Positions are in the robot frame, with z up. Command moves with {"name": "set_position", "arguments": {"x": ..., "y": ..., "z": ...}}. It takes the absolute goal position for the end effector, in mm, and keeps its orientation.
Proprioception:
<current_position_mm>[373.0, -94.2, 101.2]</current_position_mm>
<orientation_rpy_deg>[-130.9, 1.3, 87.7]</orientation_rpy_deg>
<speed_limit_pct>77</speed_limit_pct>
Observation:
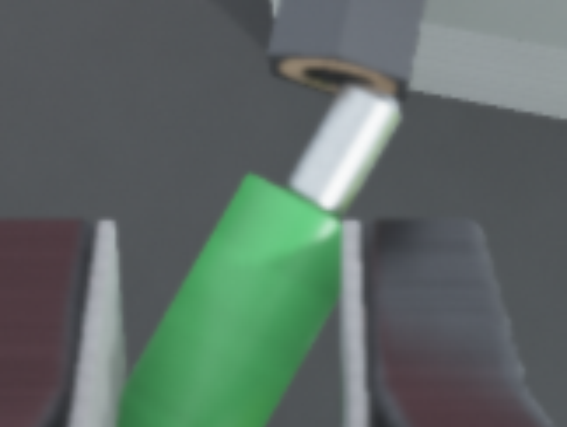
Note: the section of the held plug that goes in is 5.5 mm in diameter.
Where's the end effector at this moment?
[373.0, -94.2, 101.2]
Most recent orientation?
[-130.9, 1.3, 87.7]
